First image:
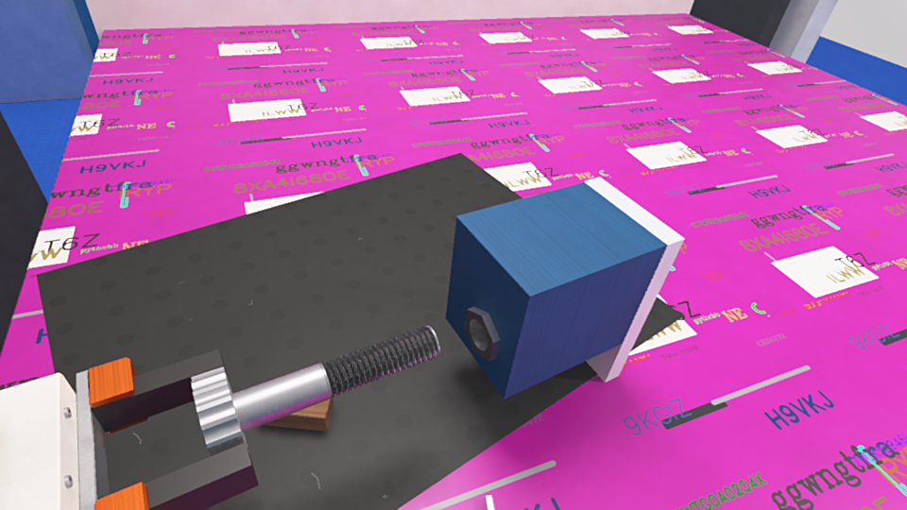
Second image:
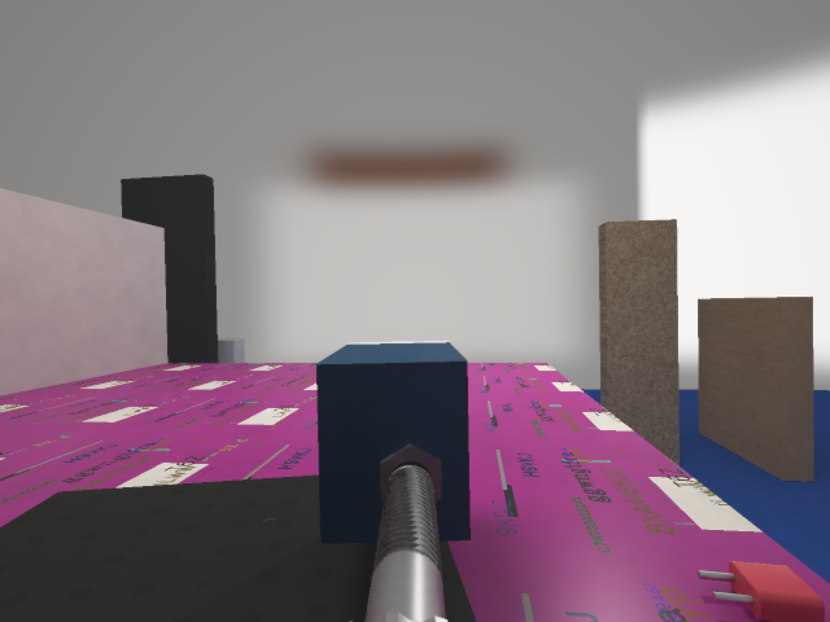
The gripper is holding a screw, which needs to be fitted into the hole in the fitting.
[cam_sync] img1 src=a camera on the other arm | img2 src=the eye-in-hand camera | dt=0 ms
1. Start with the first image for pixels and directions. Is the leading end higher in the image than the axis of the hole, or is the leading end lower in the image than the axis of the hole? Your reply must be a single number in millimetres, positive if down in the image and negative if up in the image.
-6.3

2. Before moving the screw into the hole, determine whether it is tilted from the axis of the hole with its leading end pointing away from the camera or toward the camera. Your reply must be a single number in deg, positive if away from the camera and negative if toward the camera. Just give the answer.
0

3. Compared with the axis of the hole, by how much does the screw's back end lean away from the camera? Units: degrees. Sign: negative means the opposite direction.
0

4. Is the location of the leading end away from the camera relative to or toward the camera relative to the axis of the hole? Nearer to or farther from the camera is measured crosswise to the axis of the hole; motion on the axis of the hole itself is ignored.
Toward

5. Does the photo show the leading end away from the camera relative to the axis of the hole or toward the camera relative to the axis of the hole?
Toward

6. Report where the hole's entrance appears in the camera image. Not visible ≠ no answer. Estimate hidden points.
(478, 334)

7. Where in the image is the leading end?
(432, 341)

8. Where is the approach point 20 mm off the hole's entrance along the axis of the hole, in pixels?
(450, 345)

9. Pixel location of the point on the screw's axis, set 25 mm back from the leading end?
(393, 355)

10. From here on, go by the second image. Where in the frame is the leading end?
(410, 487)

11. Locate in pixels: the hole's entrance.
(410, 481)

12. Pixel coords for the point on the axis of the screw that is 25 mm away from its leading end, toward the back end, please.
(409, 516)

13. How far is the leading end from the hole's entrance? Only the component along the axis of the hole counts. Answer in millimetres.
32.6 mm

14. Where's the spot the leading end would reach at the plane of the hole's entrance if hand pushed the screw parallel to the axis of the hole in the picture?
(410, 459)

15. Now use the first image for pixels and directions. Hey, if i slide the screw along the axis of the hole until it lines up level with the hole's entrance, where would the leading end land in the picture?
(480, 323)
